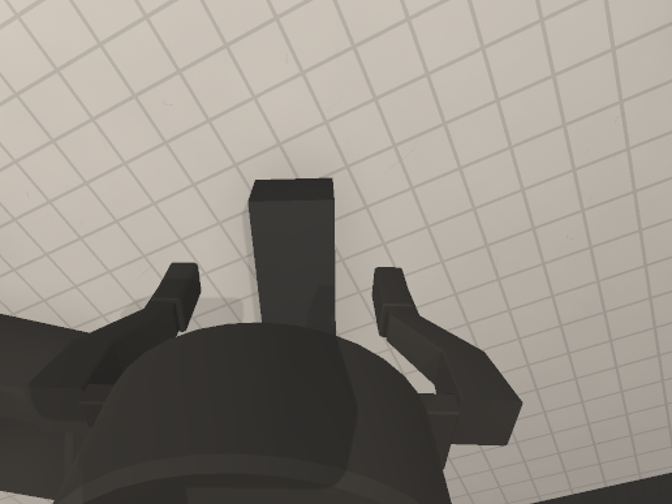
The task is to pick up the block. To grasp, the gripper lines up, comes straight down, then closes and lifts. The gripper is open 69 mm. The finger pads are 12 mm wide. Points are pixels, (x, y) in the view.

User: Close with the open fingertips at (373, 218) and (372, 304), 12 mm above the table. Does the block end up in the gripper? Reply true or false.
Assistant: false
